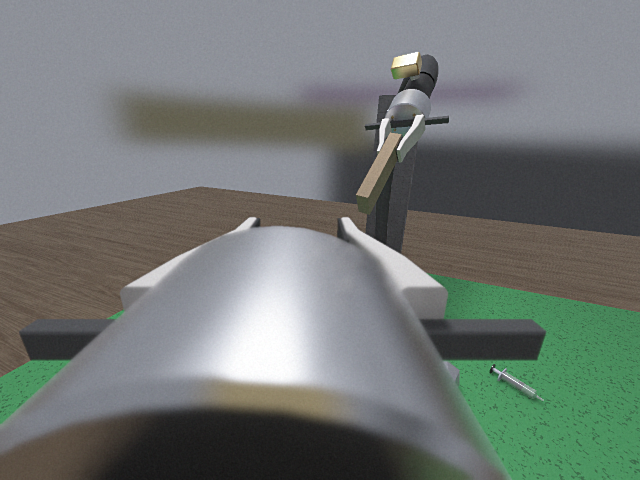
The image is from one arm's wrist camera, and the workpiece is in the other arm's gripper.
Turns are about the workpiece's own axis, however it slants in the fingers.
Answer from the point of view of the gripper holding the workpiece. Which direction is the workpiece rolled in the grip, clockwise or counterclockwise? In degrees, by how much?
counterclockwise, 11.2°
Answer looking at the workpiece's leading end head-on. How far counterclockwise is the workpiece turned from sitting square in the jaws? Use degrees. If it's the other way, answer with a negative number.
-11.2
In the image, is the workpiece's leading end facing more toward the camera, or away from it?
toward
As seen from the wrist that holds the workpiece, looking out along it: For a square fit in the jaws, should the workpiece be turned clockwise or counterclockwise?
clockwise
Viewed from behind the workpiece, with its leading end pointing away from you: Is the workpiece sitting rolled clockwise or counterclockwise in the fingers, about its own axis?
counterclockwise
